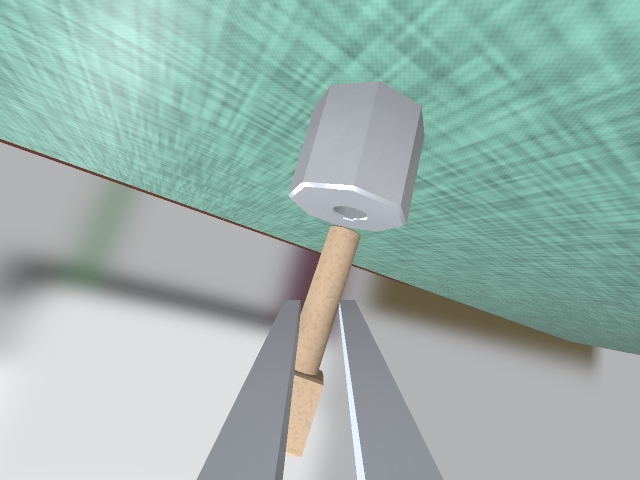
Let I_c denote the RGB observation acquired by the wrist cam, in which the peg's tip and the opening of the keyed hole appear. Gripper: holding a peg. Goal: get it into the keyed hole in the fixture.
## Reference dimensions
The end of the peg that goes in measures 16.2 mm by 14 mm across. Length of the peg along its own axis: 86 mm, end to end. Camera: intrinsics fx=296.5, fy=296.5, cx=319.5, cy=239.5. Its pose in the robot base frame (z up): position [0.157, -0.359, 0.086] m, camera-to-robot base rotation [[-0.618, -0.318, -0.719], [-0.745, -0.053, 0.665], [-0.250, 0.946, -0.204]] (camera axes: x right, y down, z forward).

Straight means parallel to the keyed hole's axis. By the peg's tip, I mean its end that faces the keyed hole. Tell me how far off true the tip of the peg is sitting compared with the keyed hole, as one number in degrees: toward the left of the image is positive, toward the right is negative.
-4.1°
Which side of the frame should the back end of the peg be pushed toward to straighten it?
Right
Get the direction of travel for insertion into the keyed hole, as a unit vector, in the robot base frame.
[0.00, 0.00, -1.00]
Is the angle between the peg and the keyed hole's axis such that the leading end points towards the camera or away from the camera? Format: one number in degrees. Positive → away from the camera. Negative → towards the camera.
0.0
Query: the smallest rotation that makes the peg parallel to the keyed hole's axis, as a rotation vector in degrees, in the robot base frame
[3, -3, 0]
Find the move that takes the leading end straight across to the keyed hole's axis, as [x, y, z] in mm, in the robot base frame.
[1.0, -0.8, 0.0]
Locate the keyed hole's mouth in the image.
[350, 213]
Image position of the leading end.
[345, 231]
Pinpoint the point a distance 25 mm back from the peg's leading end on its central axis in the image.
[327, 285]
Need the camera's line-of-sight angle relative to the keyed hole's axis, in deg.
71.9
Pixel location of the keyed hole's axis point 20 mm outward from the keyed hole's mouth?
[339, 256]
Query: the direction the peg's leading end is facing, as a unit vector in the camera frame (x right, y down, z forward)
[0.32, -0.93, 0.20]
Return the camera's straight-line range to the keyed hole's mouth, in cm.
13.2 cm
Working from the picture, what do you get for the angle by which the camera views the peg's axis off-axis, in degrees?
75.4
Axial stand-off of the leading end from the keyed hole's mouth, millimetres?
8.1 mm
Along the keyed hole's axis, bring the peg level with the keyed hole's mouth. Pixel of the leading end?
[349, 214]
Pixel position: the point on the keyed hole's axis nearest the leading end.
[345, 230]
